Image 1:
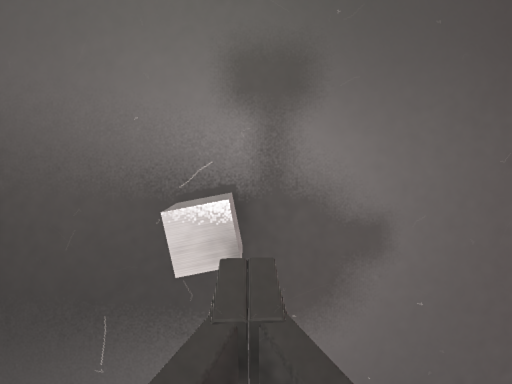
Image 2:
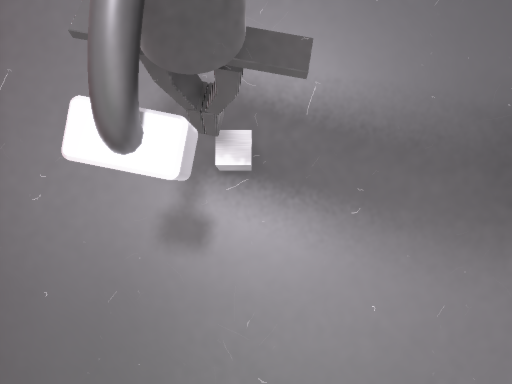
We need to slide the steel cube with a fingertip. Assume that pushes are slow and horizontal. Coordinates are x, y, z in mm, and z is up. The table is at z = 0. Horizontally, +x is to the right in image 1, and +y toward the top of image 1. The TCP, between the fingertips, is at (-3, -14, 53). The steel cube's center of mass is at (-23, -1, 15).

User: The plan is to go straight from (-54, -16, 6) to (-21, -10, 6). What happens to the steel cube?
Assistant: It slides, and turns counterclockwise by about 25° (seen from above).
